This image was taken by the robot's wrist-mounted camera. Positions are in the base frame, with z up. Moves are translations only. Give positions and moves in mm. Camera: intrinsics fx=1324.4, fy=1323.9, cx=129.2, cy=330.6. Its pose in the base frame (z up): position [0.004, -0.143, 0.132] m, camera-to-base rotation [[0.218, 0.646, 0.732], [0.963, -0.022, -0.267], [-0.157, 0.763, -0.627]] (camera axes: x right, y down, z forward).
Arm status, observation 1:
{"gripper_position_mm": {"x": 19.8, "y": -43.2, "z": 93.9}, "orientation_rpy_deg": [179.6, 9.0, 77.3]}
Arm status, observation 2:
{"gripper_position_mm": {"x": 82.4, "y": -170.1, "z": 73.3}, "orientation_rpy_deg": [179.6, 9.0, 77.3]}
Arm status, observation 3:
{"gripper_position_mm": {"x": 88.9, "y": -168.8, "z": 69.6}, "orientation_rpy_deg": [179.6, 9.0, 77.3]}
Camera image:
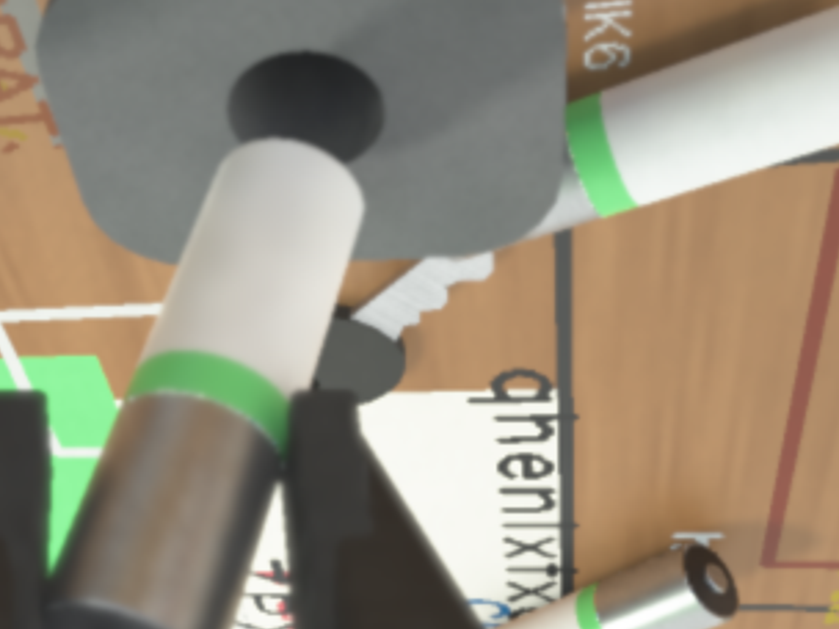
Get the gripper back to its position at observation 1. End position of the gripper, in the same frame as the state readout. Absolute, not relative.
{"x": 19.8, "y": -43.2, "z": 93.9}
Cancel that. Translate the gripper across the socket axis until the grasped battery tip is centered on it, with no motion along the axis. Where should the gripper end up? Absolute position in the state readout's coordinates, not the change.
{"x": 85.2, "y": -167.4, "z": 69.6}
